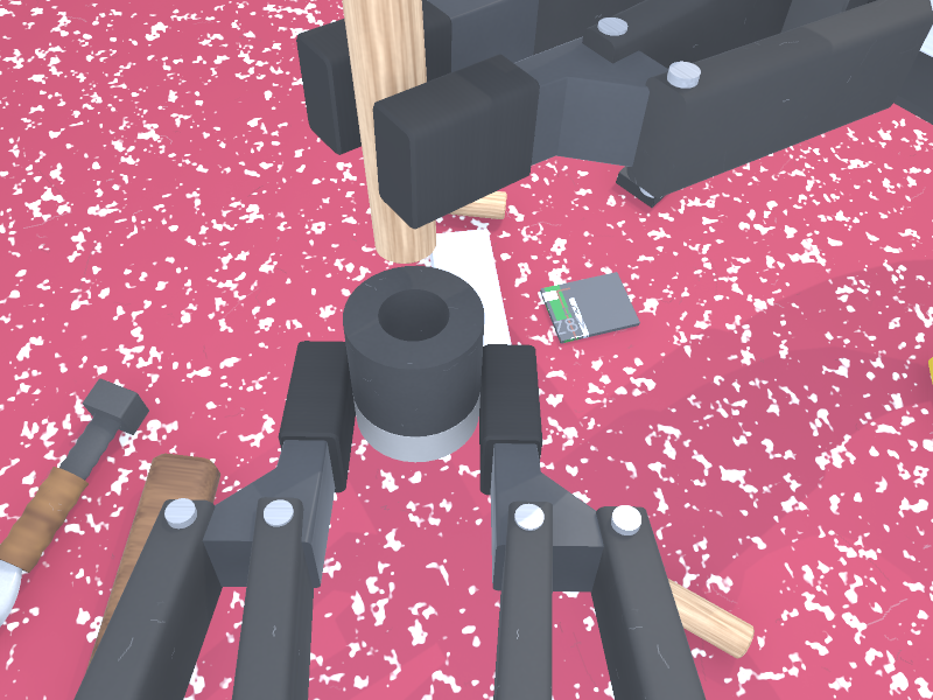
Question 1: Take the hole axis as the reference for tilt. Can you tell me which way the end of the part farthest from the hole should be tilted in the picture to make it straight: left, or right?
Right
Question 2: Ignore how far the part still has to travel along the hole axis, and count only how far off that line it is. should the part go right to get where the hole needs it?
yes
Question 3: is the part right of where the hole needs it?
no
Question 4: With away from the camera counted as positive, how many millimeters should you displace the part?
-11.5 mm
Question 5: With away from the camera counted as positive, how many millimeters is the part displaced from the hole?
11.5 mm
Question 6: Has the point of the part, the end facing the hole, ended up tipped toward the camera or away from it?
Toward the camera
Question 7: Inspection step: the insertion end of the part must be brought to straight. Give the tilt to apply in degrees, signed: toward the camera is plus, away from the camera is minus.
-2°
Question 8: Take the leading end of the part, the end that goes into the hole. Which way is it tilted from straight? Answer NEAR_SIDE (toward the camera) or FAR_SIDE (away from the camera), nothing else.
NEAR_SIDE
